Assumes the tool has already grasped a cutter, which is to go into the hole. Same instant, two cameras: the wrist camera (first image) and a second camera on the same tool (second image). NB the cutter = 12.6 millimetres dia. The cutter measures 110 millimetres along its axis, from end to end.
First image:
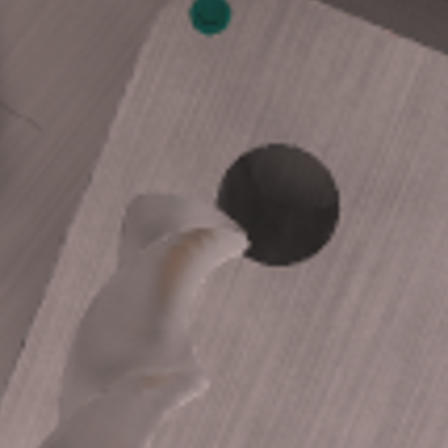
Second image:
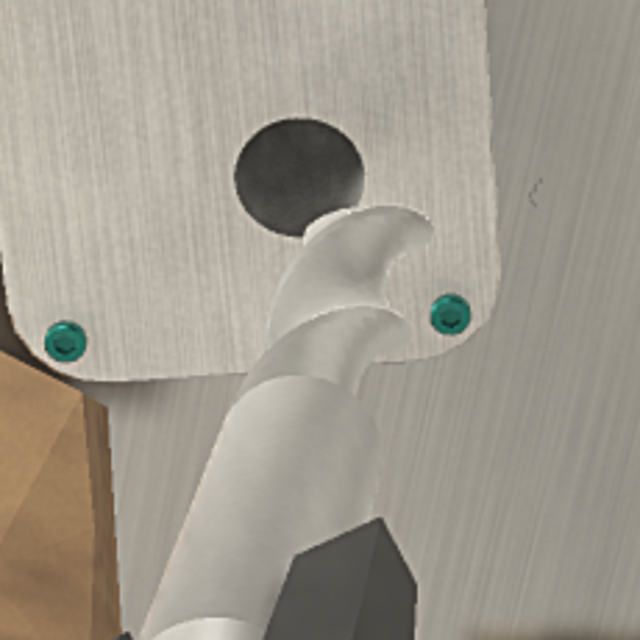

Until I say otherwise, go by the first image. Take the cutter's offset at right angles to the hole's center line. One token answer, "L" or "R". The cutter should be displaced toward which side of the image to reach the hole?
R
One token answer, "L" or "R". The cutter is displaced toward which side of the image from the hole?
L
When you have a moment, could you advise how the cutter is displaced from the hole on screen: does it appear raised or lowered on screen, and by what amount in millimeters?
Raised, 1.7 mm
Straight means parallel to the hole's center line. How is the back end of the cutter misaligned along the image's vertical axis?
Tilted down
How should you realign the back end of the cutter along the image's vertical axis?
Tilt it up
